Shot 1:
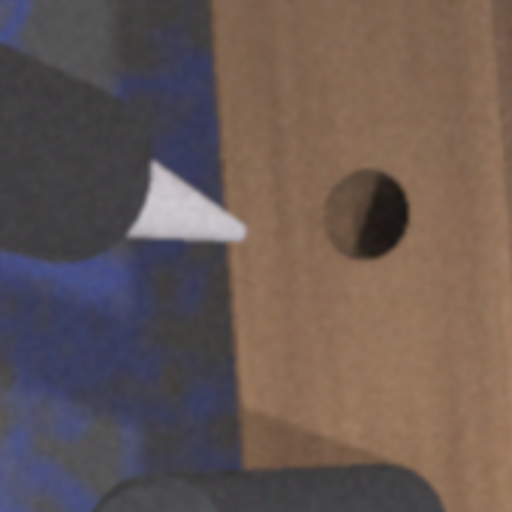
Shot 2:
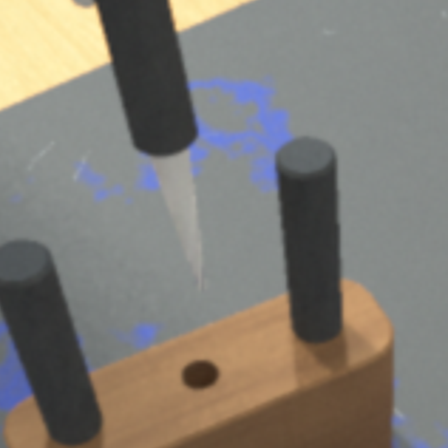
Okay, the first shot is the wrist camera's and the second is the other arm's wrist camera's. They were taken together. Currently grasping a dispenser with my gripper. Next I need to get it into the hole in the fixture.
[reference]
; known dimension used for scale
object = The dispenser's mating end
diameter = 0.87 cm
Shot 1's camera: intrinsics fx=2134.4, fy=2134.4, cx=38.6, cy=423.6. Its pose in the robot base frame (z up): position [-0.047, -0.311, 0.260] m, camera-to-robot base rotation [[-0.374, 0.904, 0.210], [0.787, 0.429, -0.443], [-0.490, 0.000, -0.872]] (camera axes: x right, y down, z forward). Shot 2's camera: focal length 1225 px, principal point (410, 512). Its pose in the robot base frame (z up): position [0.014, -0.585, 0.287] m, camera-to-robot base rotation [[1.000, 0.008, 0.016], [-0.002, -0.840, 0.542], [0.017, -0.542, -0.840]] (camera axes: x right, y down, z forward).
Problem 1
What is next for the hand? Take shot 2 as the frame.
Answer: Tilt the dispenser's rear end 3 degrees right and 6 degrees closer to the camera, pivoting on its leading end. Move the dispenser 4.2 mm left. Then guide it straight in.
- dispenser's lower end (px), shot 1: (237, 231)
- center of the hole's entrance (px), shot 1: (366, 214)
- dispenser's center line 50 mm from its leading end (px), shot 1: (15, 155)
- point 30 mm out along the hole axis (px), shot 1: (249, 186)
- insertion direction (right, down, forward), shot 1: [0.49, 0.00, 0.87]
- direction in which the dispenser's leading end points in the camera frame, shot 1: [0.40, 0.02, 0.92]
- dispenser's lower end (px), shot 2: (202, 288)
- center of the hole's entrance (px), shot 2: (200, 374)
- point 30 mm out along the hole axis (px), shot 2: (183, 290)
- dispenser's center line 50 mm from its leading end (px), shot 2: (155, 94)
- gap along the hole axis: 30.0 mm
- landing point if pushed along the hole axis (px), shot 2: (217, 372)
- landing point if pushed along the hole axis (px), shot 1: (355, 254)

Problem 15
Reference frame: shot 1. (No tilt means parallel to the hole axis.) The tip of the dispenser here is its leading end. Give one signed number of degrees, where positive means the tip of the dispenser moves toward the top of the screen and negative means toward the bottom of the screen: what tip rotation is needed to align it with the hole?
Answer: 3

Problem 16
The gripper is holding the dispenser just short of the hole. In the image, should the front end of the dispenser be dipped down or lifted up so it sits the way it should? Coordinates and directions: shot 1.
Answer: up
